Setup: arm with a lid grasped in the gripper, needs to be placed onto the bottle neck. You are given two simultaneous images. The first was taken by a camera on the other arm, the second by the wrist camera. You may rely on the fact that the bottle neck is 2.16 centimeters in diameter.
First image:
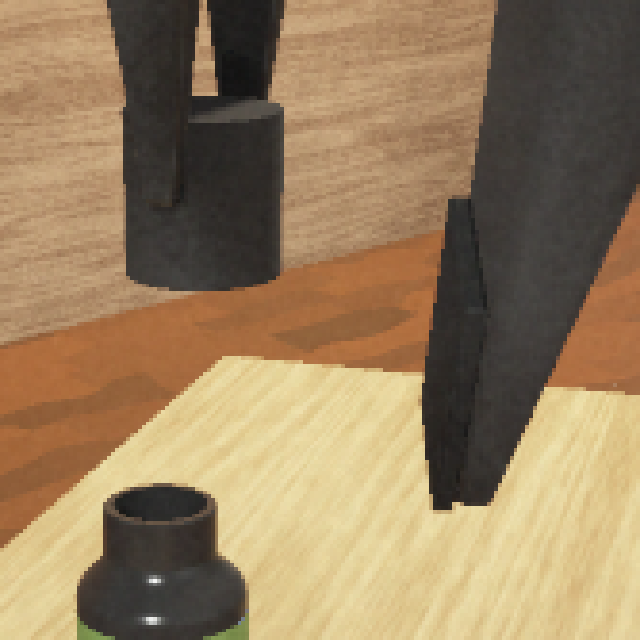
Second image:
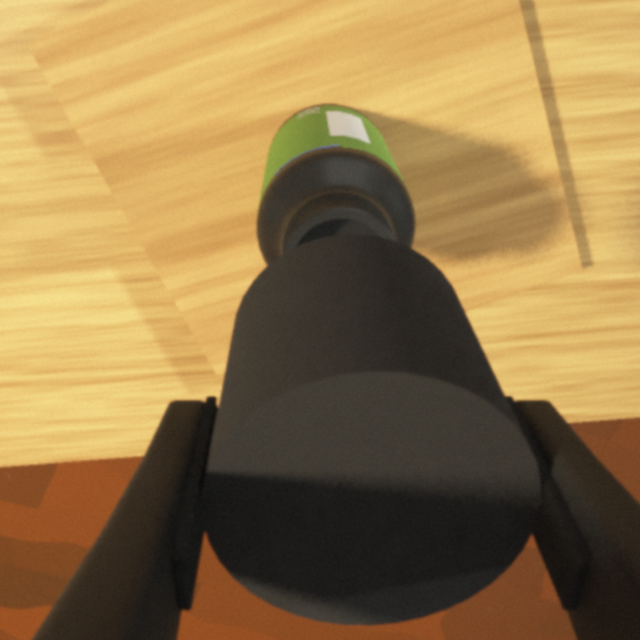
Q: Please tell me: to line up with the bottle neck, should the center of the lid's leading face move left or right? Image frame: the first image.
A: Left

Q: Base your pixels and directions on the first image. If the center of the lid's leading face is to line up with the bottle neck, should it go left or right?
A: Left

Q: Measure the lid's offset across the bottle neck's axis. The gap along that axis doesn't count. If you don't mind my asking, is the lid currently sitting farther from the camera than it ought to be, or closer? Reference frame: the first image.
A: closer

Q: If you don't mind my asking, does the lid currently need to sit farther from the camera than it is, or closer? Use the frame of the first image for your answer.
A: farther

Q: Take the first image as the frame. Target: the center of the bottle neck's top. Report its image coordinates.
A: [160, 503]

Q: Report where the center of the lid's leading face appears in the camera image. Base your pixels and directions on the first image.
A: [203, 272]

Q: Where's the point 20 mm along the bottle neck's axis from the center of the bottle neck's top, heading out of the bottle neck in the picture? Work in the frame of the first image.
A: [157, 402]

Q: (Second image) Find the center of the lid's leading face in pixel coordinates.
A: [348, 342]

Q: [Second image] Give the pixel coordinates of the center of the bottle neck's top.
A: [340, 264]

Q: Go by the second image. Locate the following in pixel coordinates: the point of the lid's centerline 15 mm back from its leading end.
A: [357, 417]

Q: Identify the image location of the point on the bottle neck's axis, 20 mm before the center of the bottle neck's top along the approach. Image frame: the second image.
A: [347, 313]

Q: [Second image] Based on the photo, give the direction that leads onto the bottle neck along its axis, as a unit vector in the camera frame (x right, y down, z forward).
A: [0.00, -0.49, 0.87]

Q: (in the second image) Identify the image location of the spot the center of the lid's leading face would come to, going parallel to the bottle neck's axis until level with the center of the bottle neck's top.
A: [332, 218]

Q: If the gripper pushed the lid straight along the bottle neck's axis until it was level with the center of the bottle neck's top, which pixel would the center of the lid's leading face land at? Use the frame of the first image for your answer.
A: [206, 507]

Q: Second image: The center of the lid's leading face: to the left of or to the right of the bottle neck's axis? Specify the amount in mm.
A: 0.3 mm left

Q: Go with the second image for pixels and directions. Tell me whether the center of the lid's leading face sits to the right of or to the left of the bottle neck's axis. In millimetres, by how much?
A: 0.3 mm left
